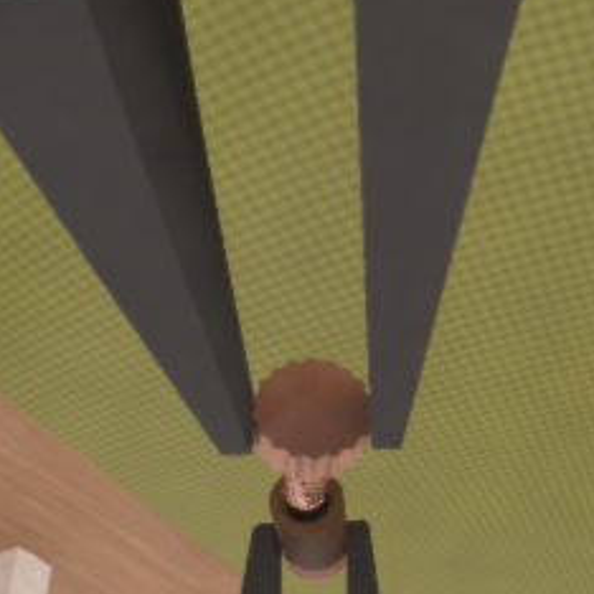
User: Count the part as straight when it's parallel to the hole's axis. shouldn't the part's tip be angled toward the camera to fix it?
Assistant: yes

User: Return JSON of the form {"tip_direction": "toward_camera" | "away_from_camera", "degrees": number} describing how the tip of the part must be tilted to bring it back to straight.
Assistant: {"tip_direction": "toward_camera", "degrees": 3}

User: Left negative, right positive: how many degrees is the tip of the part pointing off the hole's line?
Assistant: -8°
